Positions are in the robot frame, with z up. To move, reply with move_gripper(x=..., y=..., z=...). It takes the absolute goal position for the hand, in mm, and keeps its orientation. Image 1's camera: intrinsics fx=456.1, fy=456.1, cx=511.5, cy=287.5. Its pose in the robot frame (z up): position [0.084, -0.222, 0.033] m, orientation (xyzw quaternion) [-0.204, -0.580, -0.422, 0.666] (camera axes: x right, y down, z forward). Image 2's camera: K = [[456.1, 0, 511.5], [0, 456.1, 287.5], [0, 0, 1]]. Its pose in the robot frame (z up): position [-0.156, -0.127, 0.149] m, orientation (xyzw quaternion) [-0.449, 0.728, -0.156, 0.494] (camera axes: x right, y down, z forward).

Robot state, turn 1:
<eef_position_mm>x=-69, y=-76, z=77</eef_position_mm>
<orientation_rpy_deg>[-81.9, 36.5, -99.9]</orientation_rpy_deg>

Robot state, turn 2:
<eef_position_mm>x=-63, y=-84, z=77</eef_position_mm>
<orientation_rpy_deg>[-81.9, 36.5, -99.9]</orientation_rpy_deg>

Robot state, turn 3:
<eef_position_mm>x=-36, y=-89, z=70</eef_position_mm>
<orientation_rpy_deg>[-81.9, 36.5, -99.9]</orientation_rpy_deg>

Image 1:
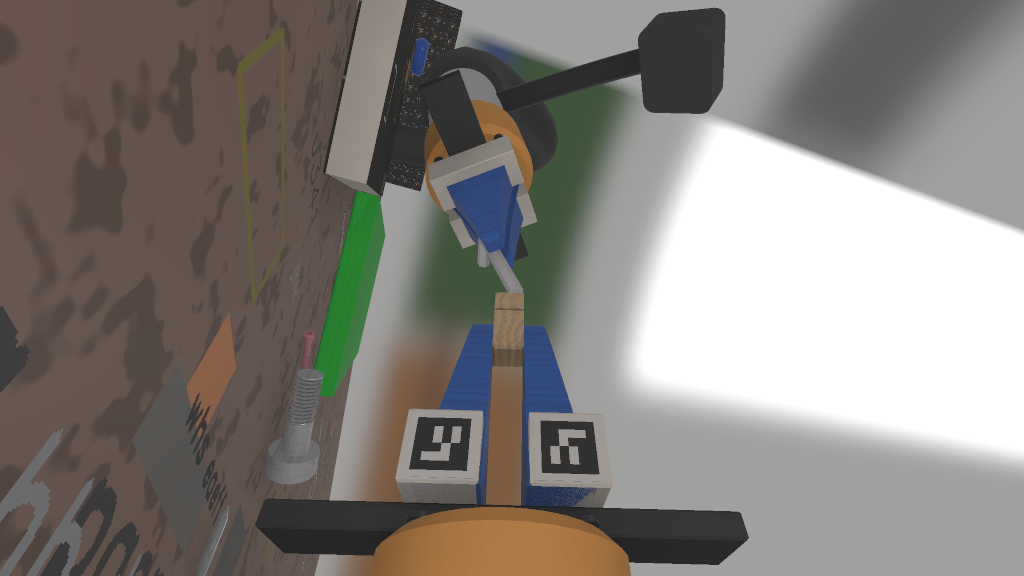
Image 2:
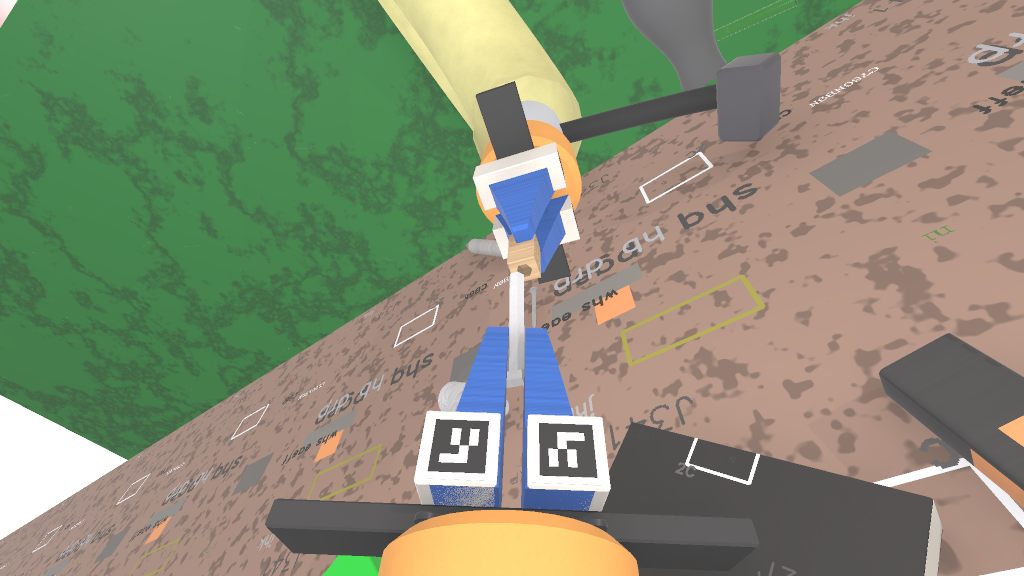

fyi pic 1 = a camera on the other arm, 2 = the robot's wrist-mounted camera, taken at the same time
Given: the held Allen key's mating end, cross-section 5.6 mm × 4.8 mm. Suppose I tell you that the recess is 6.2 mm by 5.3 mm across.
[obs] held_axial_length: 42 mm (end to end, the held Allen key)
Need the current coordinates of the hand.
x=-36, y=-89, z=70
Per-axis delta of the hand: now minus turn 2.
x=27, y=-5, z=-7
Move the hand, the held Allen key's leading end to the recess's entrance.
move_gripper(x=-30, y=-91, z=67)
